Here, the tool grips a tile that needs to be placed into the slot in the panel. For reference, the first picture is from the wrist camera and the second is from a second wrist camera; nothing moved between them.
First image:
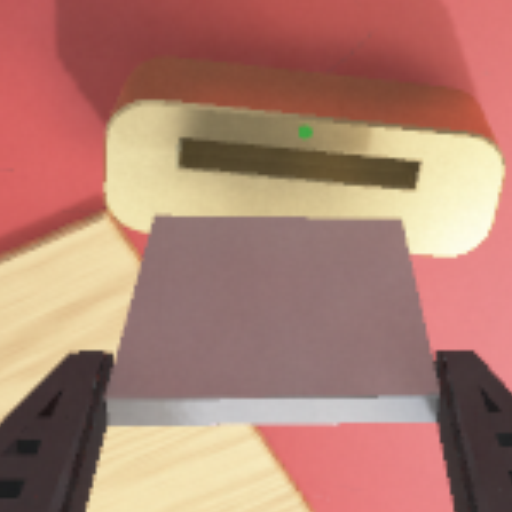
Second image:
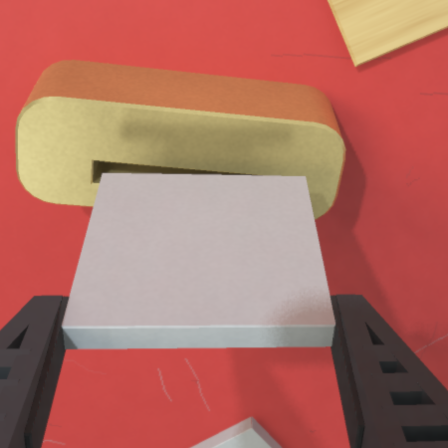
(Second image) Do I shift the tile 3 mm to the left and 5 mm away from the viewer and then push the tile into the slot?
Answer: No. Turn the tile 5 degrees clockwise, as seen from its rear end. Then make that move, and guide it straight in.
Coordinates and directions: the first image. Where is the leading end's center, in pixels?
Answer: (279, 228)
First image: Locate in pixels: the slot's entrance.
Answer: (300, 164)
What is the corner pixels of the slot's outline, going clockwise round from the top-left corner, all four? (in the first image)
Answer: (180, 138), (420, 161), (415, 189), (178, 167)
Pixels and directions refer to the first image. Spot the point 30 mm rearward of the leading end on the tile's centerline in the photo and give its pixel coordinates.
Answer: (276, 377)
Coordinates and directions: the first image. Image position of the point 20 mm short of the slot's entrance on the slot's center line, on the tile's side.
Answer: (302, 241)
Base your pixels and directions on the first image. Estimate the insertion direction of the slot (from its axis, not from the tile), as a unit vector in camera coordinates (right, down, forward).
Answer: [-0.09, -0.44, 0.89]
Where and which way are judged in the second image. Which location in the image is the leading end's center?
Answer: (205, 183)
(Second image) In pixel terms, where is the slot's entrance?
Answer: (189, 180)
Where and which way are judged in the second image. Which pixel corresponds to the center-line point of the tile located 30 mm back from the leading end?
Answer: (201, 309)
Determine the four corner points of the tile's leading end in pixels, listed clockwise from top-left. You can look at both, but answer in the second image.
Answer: (102, 172), (305, 175), (303, 194), (103, 191)
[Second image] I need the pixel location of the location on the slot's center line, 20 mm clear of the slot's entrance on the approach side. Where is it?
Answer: (185, 248)
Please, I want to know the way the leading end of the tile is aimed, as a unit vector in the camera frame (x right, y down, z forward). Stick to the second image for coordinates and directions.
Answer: [-0.09, -0.46, 0.88]
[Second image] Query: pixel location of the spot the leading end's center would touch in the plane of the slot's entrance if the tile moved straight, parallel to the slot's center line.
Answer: (206, 156)
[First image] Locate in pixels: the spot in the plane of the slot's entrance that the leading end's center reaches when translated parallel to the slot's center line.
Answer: (280, 195)
